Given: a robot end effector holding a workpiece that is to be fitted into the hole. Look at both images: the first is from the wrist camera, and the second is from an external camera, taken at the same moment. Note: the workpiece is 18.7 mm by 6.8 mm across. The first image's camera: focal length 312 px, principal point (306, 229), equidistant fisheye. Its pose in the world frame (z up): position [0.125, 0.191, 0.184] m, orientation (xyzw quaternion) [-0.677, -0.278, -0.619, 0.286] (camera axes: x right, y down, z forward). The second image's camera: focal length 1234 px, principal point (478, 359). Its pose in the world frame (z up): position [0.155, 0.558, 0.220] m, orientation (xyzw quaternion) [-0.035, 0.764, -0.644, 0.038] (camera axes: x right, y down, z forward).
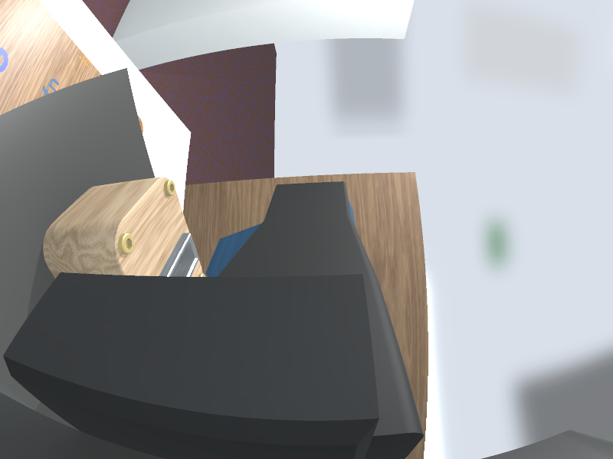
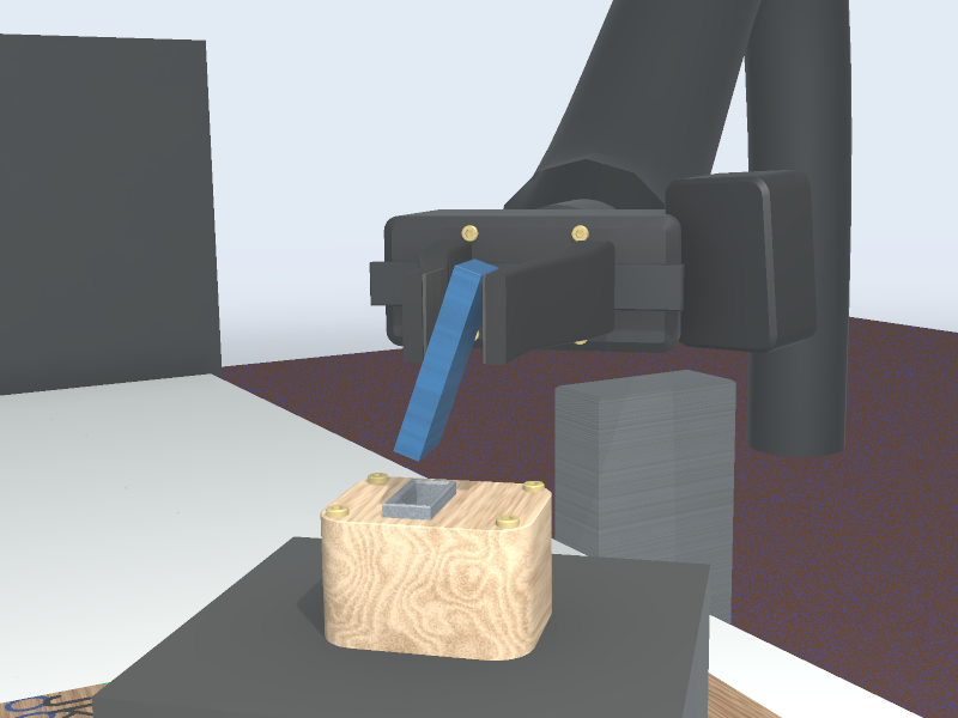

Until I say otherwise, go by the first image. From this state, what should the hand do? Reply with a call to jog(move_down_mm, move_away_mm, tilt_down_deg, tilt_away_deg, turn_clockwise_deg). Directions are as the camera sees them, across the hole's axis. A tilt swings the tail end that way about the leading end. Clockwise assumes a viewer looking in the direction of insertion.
jog(1.5, -1.7, 15, 13, 0)
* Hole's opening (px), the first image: (185, 266)
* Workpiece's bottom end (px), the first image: (217, 262)
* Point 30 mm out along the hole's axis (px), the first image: (266, 265)
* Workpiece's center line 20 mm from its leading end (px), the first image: (267, 245)
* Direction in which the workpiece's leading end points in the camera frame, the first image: [-0.91, 0.31, 0.26]
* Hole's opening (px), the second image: (420, 491)
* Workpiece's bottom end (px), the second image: (416, 448)
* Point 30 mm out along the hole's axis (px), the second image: (417, 376)
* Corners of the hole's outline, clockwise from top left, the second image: (392, 501), (416, 480), (446, 482), (424, 503)
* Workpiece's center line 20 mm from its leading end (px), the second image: (441, 375)
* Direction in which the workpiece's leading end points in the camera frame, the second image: [-0.31, 0.92, 0.23]
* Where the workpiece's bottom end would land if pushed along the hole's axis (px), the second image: (417, 494)
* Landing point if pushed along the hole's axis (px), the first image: (187, 262)
